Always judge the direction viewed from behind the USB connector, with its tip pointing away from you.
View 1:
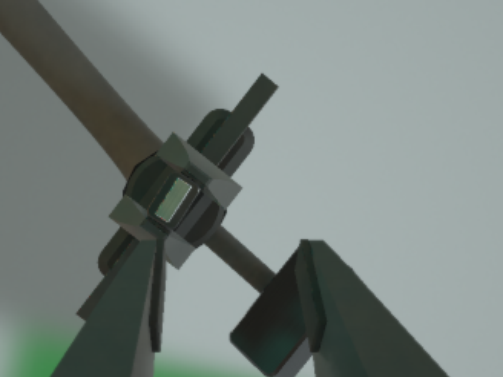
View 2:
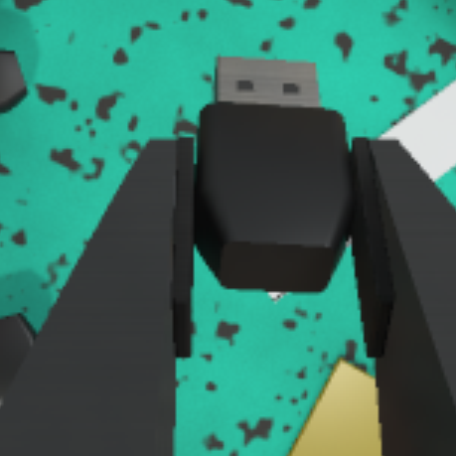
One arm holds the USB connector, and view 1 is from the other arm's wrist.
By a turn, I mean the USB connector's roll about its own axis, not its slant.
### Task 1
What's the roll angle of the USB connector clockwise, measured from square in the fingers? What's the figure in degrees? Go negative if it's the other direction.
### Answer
5

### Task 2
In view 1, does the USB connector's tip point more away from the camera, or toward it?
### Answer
toward
